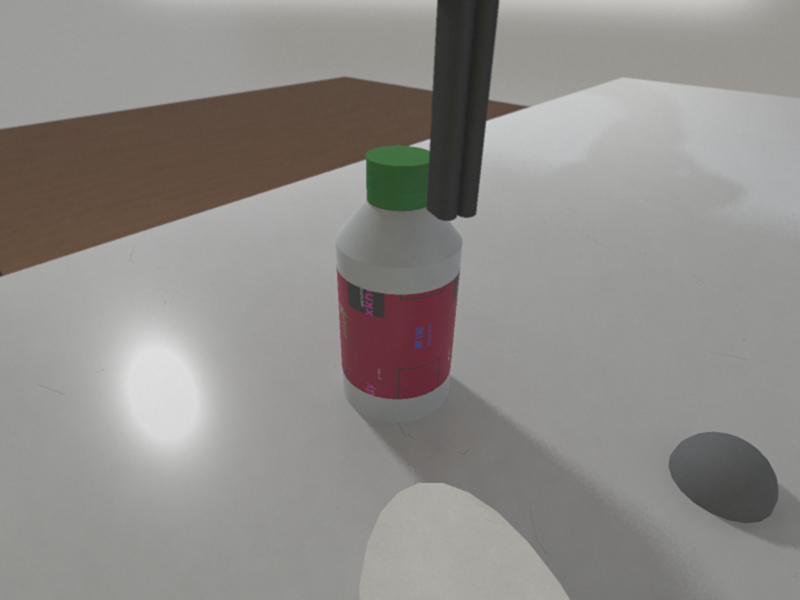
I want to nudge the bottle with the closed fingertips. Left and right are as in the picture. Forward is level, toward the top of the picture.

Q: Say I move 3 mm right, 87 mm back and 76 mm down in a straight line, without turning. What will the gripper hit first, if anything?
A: Nothing
